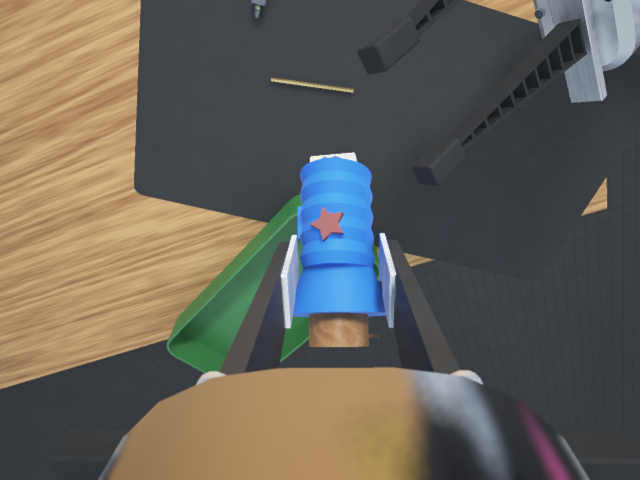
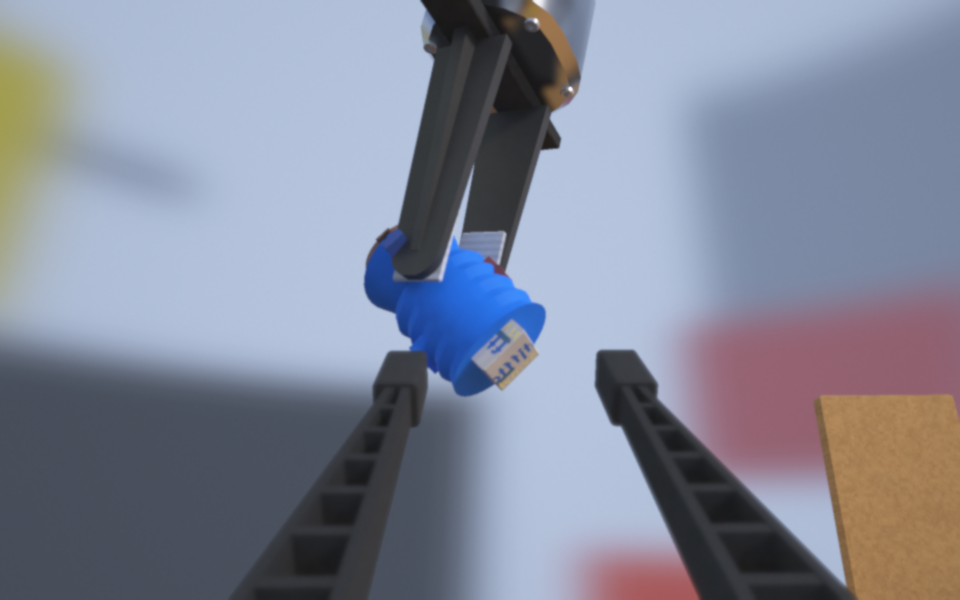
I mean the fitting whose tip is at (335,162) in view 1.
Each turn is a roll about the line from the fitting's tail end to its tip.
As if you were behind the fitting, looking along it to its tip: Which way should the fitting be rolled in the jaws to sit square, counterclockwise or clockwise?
clockwise
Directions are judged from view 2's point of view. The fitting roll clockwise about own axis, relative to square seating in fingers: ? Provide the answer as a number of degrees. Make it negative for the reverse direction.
+8.3
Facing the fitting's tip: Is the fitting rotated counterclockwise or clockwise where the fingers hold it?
clockwise
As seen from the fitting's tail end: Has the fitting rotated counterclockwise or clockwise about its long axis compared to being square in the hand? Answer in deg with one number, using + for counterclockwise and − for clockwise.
+8.3
